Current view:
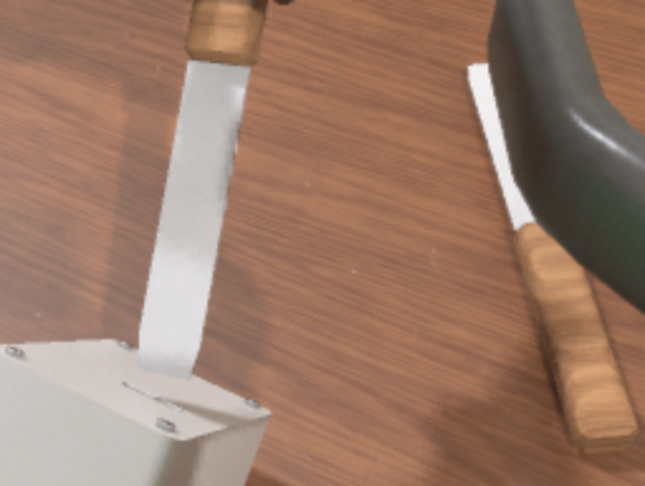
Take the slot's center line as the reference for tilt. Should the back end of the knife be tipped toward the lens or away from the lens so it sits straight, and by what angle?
Toward the lens, 3°
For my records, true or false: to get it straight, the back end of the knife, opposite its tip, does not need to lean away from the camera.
True
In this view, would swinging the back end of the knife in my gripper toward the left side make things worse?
Yes
